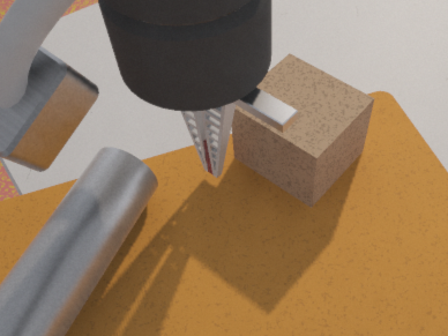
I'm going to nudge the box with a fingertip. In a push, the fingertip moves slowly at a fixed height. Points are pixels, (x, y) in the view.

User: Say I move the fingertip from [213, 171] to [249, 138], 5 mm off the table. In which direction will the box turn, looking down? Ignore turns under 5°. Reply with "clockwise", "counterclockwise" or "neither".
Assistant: clockwise
